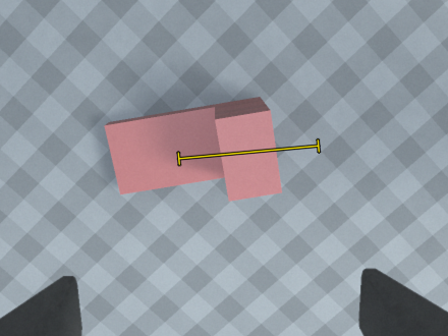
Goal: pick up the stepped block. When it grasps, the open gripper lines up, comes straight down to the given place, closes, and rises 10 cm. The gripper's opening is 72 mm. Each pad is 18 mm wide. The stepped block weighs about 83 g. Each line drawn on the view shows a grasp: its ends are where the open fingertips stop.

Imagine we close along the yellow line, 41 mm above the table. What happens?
It's held firmly, and lifts cleanly.
